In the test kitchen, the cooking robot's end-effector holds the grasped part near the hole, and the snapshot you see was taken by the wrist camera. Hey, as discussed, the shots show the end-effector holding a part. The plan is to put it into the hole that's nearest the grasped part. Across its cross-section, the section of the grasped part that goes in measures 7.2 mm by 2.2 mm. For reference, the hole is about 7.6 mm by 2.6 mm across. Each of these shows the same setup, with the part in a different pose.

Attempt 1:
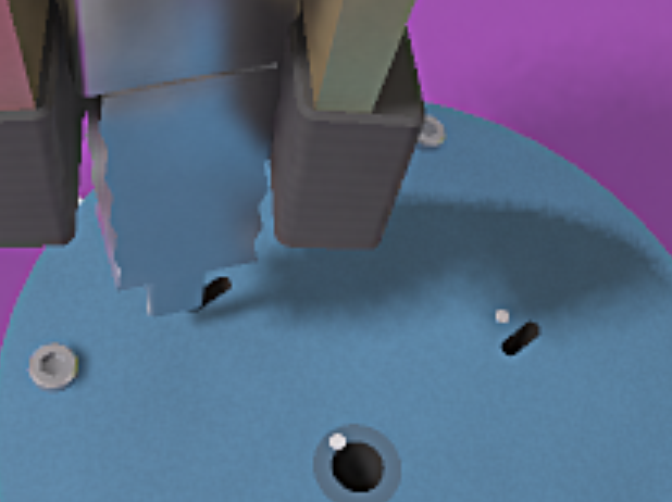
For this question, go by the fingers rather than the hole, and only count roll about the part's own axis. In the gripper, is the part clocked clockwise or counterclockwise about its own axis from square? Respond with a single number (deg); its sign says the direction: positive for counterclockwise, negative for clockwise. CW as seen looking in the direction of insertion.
15
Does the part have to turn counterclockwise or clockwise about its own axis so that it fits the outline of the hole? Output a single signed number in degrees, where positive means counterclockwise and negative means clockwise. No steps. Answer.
23
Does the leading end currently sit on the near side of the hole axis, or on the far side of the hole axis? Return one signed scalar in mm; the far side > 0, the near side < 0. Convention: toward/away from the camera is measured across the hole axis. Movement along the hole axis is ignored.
-5.4
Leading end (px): (175, 305)
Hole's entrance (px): (207, 293)

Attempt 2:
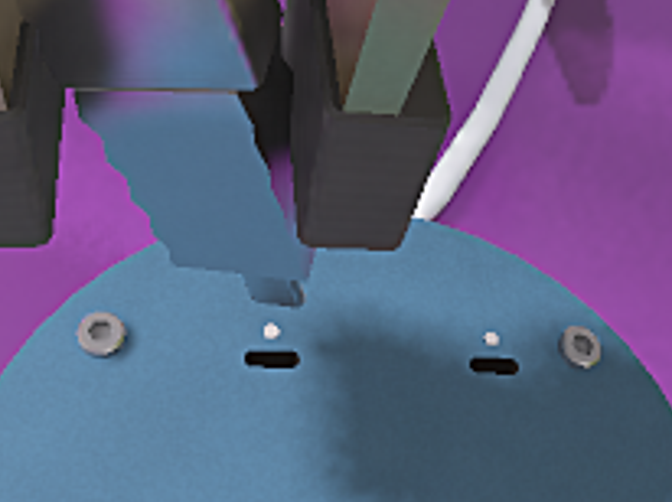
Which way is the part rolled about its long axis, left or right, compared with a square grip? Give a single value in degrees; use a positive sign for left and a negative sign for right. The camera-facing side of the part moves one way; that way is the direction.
16
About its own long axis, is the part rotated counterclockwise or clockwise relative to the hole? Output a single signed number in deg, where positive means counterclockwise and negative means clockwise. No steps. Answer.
-16
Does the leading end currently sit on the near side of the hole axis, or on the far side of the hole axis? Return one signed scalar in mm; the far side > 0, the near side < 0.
3.6
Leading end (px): (278, 298)
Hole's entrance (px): (272, 359)

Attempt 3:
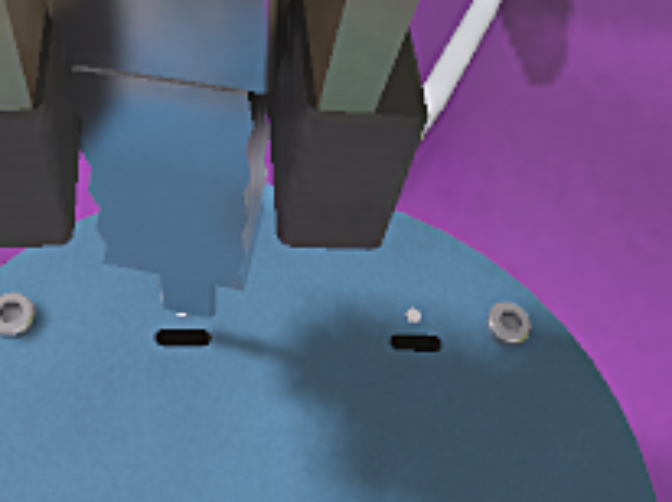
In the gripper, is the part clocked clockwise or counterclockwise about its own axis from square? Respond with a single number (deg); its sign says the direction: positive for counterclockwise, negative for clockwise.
-14
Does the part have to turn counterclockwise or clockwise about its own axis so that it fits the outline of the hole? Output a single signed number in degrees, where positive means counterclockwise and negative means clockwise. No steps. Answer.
14
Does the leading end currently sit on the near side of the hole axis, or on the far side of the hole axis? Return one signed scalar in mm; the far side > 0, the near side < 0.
1.2
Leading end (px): (188, 307)
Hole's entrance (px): (182, 337)

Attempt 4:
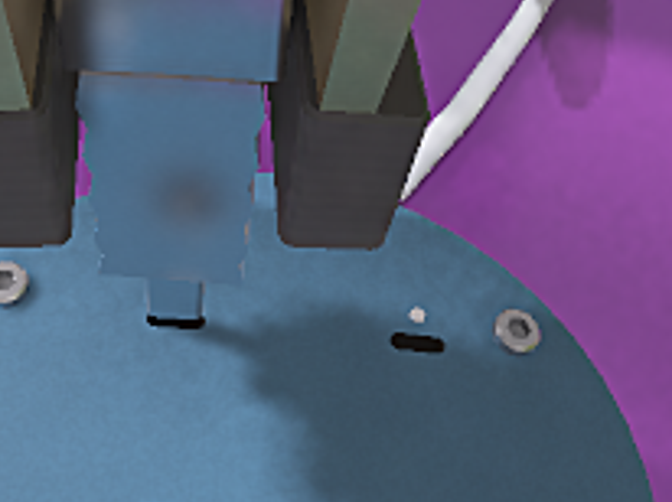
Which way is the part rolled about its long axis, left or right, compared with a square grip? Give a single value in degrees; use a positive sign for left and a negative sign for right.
5
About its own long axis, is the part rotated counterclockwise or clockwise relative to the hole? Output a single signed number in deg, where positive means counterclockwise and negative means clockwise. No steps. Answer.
0
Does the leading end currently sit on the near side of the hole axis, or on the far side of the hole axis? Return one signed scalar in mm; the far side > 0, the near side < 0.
-0.1
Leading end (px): (174, 311)
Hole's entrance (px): (176, 319)

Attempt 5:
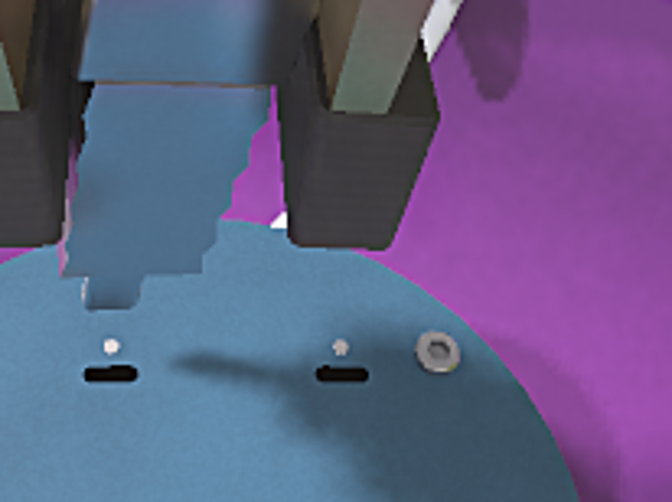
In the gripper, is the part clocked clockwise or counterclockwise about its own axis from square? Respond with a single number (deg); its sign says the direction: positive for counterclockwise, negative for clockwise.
8
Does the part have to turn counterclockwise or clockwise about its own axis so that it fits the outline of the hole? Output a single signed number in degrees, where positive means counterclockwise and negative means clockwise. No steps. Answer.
-7
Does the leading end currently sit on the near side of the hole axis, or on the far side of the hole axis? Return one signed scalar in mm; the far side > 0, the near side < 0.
4.7
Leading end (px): (108, 302)
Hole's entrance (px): (110, 374)

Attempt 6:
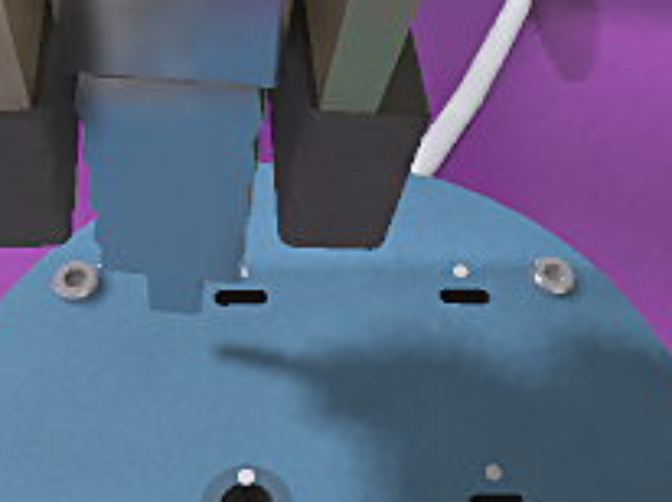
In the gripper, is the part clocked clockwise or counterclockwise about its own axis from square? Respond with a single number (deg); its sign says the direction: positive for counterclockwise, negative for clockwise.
-6
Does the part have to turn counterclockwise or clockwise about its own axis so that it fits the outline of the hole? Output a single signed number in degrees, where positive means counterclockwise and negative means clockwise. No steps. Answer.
6
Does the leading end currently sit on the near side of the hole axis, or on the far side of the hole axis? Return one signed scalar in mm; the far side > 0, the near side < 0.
-6.1
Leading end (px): (175, 305)
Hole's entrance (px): (240, 297)

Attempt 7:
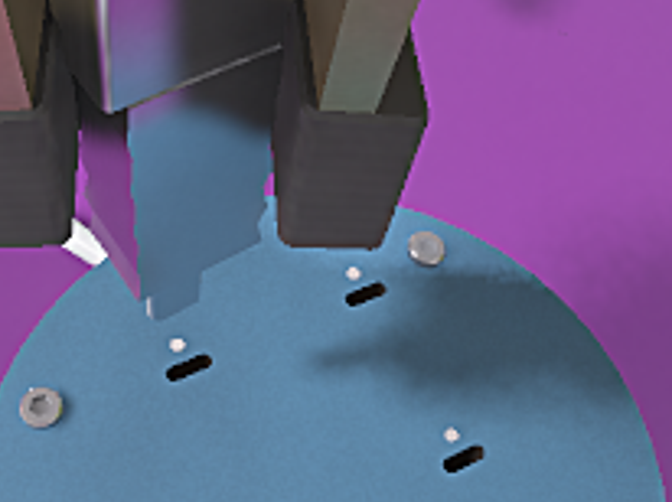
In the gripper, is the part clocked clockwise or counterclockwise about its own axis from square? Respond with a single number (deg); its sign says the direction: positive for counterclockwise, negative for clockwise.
31
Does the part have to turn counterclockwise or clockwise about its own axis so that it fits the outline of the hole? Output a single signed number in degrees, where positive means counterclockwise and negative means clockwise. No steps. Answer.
-5
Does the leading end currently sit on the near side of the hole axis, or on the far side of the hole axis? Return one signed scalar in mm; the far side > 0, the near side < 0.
-2.6
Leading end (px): (175, 305)
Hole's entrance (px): (188, 367)
